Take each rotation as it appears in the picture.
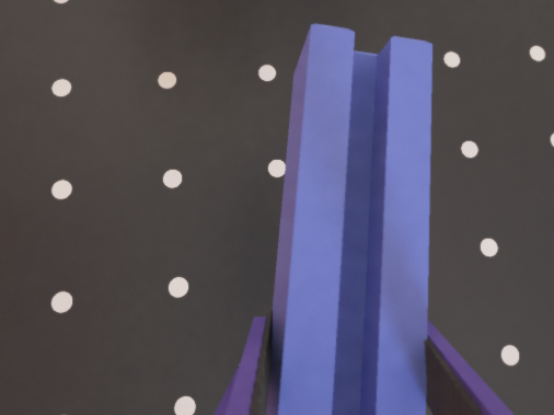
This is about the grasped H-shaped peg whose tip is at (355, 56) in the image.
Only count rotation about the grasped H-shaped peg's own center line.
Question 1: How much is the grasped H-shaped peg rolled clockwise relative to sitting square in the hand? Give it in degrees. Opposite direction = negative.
7.8

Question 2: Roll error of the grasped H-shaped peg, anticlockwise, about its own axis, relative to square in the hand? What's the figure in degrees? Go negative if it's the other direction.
-7.8
